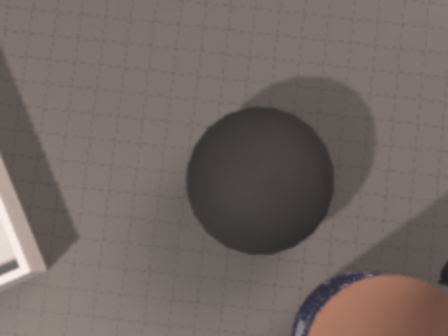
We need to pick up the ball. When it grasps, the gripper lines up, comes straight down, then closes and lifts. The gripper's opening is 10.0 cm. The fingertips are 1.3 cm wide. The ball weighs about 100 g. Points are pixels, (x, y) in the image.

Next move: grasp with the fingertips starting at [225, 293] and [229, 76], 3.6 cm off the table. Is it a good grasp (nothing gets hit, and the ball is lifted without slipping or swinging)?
Yes
